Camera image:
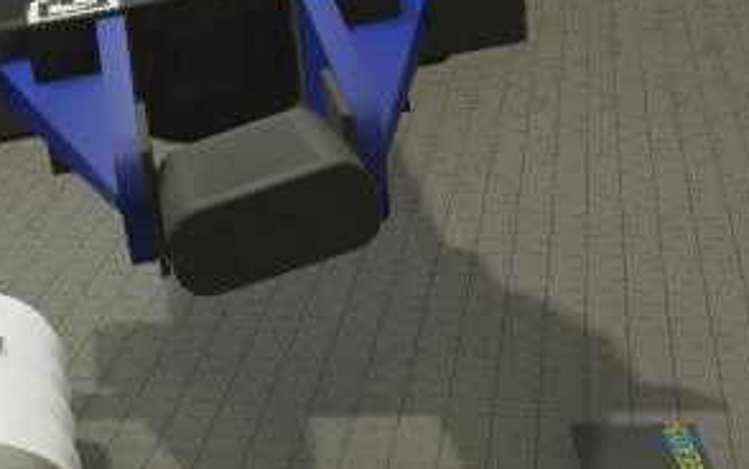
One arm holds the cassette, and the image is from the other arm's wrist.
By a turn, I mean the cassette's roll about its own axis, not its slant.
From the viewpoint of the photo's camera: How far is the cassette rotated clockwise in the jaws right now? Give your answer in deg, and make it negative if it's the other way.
-8
